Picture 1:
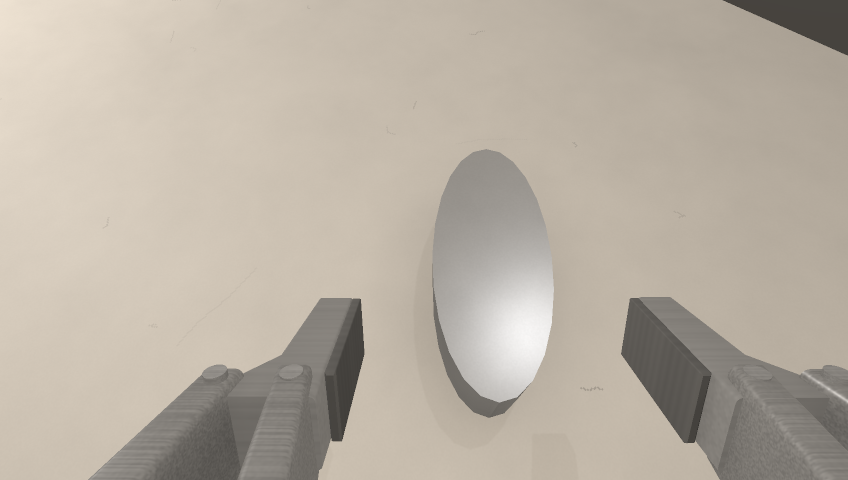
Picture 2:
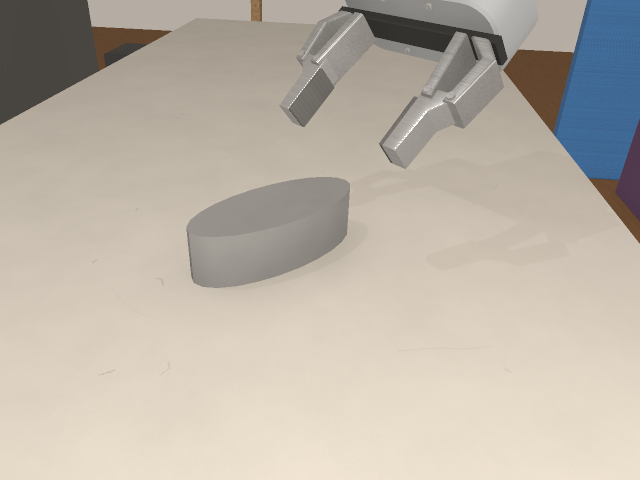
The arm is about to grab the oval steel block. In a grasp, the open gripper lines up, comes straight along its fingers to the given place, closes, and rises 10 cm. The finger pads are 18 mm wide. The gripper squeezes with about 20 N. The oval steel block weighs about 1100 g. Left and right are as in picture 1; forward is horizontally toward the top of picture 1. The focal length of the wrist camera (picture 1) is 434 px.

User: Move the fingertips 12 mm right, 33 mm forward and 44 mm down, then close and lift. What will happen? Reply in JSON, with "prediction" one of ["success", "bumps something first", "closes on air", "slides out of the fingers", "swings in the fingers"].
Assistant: {"prediction": "success"}
